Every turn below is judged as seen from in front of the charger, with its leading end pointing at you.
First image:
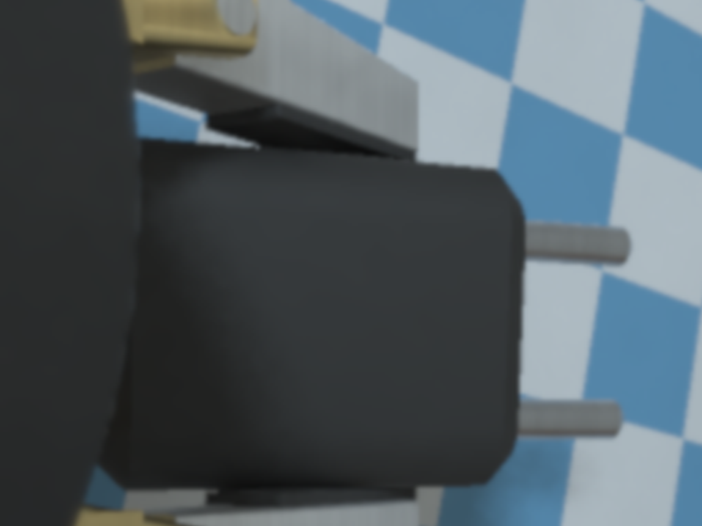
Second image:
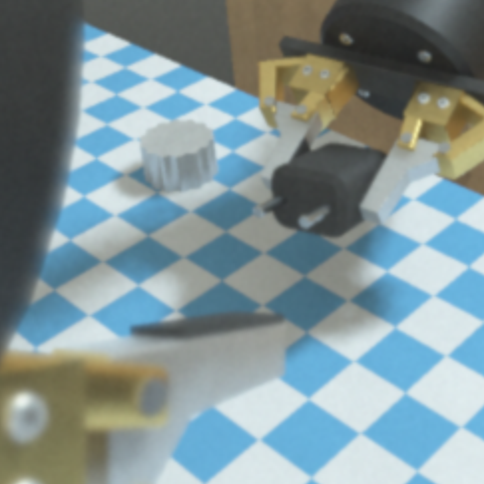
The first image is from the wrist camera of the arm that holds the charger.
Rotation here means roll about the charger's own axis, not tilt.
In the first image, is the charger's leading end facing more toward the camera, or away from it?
away
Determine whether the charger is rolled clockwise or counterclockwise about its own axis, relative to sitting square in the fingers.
counterclockwise
